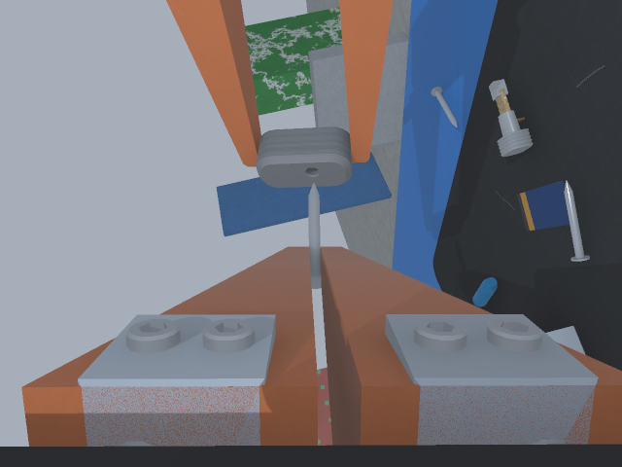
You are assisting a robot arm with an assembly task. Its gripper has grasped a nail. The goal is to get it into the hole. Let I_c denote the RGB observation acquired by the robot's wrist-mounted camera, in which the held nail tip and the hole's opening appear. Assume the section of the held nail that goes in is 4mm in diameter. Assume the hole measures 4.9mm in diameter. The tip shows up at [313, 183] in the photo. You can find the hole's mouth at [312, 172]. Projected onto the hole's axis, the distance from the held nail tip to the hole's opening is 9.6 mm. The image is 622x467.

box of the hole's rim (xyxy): [306, 168, 318, 176]
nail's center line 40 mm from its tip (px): [314, 278]
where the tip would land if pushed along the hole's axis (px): [315, 163]

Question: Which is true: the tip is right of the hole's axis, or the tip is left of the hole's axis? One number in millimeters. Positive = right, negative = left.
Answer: +1.0

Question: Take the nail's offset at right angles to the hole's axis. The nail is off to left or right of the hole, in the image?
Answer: Right

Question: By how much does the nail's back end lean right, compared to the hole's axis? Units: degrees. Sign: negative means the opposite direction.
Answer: +4.2

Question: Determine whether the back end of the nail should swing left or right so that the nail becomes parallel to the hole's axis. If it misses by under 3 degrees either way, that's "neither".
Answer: left

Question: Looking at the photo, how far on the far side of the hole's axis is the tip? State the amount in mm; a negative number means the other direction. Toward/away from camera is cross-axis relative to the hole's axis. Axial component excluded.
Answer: -5.7

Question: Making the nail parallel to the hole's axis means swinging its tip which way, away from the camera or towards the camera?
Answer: towards
